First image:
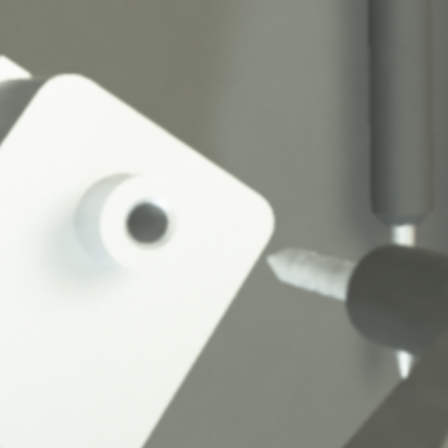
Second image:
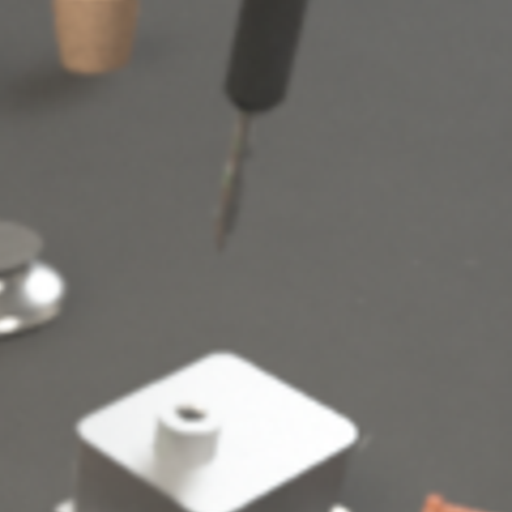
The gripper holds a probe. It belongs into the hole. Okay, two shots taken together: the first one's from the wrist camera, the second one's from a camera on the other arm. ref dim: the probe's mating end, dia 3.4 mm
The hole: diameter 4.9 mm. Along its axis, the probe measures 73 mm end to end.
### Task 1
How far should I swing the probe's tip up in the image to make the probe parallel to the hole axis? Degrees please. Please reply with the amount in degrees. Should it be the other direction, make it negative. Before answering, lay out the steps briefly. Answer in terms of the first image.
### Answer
Tip at [269, 258]
30 mm back along its center line: [414, 300]
If it were straight, that would be at [430, 281]
The difference has a component of 20.6 px down in the image
At about 11.52 px/mm, that's 20.6 / 11.52 = 1.8 mm
Its rear end leans asin(1.8 / 30) = 3° that way, so its tip points up in the image
Answer: -3

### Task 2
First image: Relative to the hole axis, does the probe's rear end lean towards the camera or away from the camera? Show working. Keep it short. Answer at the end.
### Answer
If it were straight, the probe would be seen about 27° from end-on
It's seen about 25° from end-on
Its rear end leans 27 - 25 = 2° towards the camera, so its tip points away from the camera
Answer: Towards
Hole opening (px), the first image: [150, 223]
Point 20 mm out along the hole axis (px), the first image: [229, 233]
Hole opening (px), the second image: [190, 412]
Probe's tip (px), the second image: [218, 252]
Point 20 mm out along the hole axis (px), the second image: [206, 311]
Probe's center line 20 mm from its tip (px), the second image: [245, 132]
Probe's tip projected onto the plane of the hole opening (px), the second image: [194, 405]
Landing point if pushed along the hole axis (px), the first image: [148, 241]

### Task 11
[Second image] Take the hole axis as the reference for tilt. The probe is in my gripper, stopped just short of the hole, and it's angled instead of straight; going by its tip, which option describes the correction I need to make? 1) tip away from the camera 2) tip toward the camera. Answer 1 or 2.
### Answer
1

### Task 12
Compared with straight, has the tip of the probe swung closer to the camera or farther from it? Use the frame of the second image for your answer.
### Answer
closer

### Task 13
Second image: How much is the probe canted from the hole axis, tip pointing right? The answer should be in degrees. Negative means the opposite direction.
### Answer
-3

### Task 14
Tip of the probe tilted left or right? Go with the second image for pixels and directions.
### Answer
Left
